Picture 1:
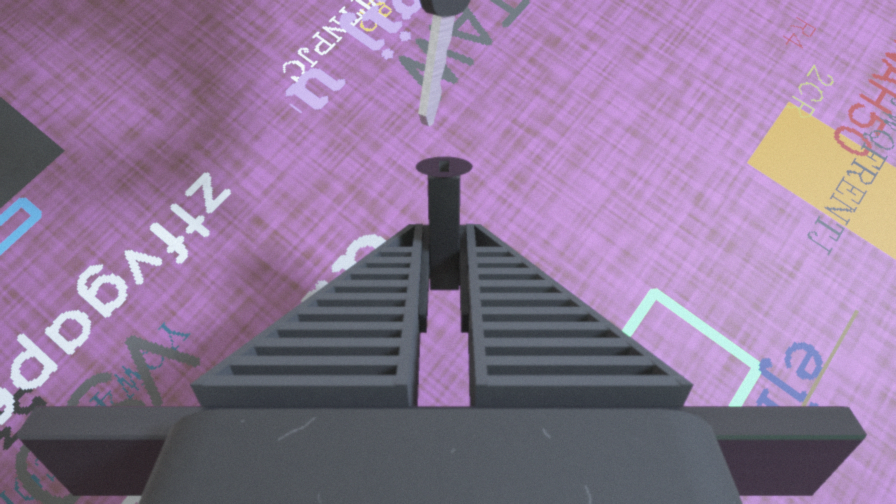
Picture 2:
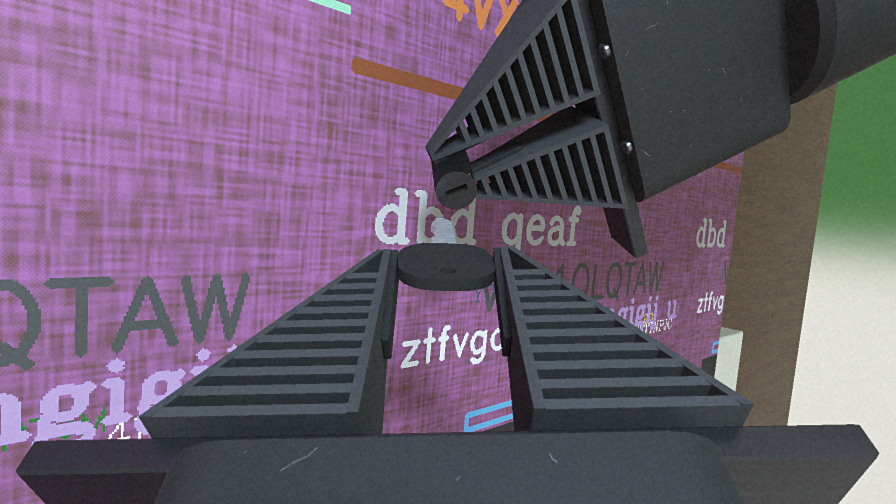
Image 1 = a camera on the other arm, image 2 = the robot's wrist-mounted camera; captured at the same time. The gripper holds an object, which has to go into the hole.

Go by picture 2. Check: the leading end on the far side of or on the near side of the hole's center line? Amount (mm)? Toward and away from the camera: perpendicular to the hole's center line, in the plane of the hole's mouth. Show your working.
Picture 2: leading end at [439, 221], hole at [456, 190]
Picture 1: leading end at [427, 124], hole at [444, 166]
Let g be the gap along the axis, d the offset away from picture 2's camera, and s the offset to the right in picture 2
s ≈ -6.6 mm
In picture 2 it looks 8.0 mm out along the axis: 0.43 g + 0.9 d + 0.04 s = 8.0
In picture 1 it looks 9.7 mm out along the axis: 0.94 g + 0.09 d - 0.34 s = 9.7
Solving: g = 7.4 mm, d = 5.7 mm
Answer: 5.7 mm to the far side
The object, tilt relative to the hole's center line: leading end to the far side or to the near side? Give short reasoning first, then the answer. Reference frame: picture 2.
If it were straight, the object would be seen about 28° from end-on
It's seen about 18° from end-on
Its tail end leans 28 - 18 = 10° to the near side, so its leading end points to the far side
Answer: far side
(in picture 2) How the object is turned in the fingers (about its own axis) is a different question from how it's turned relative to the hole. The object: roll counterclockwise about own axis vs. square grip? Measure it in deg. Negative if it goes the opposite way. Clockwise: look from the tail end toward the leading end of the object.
-4
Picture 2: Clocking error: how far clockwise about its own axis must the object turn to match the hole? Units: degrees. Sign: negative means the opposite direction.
-25
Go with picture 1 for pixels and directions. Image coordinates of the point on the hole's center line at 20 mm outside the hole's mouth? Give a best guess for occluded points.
[443, 75]
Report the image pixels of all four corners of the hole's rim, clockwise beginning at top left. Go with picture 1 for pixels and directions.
[439, 160], [449, 160], [449, 172], [438, 172]
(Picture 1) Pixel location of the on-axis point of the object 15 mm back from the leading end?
[437, 58]
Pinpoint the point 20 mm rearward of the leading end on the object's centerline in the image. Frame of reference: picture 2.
[442, 243]
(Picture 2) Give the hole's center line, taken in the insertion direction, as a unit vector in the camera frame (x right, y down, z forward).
[-0.07, -0.53, 0.85]
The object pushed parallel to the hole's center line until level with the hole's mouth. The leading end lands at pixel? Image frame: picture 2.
[438, 209]
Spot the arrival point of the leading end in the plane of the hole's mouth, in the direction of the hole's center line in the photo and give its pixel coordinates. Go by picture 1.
[427, 154]
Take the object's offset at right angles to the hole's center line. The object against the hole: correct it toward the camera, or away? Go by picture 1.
toward the camera
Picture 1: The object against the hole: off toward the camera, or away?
away
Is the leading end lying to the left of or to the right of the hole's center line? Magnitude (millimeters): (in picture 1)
3.7 mm left
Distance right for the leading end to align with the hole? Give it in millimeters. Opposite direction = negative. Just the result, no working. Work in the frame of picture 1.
+3.7
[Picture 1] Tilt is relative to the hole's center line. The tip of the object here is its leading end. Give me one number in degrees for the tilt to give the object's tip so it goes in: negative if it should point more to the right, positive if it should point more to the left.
-10°
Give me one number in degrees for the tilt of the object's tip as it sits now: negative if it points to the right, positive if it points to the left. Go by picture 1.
+10°
